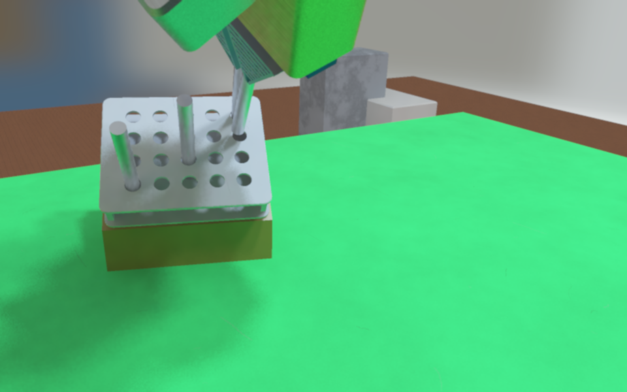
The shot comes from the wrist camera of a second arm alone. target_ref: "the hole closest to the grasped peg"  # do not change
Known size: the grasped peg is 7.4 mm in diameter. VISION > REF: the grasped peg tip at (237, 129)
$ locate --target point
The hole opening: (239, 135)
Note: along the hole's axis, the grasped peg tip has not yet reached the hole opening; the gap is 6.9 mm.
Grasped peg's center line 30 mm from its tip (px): (245, 93)
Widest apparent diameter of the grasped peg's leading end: 13 px
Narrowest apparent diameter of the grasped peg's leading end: 10 px
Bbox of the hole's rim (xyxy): [232, 129, 247, 141]
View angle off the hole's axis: 34°
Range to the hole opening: 31.1 cm
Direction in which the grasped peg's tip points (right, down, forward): [-0.25, 0.52, 0.82]
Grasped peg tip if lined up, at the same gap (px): (240, 128)
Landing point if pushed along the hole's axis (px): (237, 136)
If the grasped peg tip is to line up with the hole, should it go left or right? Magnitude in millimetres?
Right, 1.3 mm
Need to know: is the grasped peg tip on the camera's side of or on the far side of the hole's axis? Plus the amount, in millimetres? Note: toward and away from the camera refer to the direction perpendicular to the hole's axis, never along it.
Camera's side, 1.0 mm
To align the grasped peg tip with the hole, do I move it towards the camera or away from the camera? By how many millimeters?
Away, 1.0 mm
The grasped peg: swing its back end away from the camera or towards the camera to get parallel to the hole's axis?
Towards
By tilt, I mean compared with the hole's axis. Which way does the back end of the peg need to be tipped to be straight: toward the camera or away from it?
The back end needs to be tipped toward the camera.
